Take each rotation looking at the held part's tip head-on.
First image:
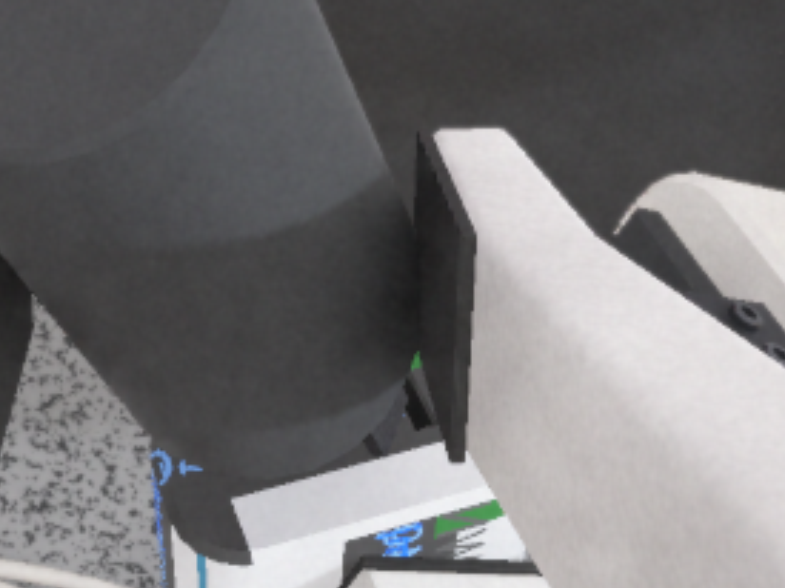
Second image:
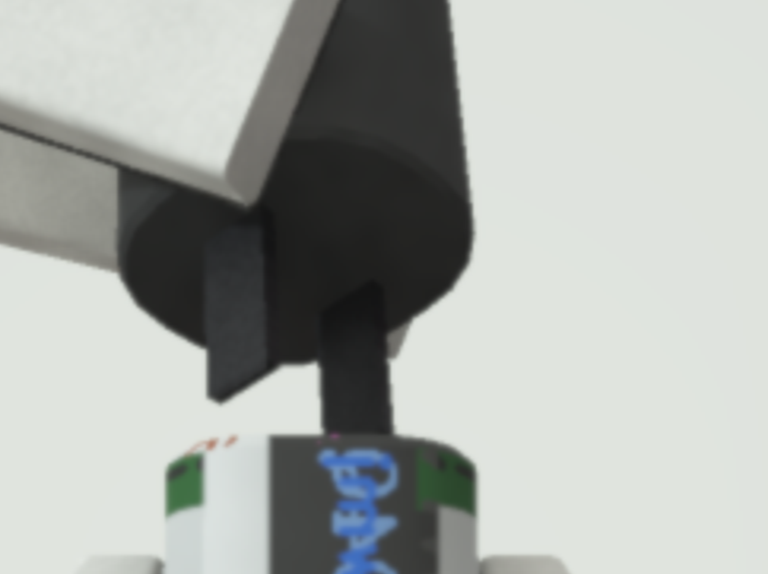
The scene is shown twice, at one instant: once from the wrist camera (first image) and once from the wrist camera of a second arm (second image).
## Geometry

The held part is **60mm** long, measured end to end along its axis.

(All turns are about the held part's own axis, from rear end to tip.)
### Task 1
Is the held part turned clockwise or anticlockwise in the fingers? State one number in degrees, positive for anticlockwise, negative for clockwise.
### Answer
+24
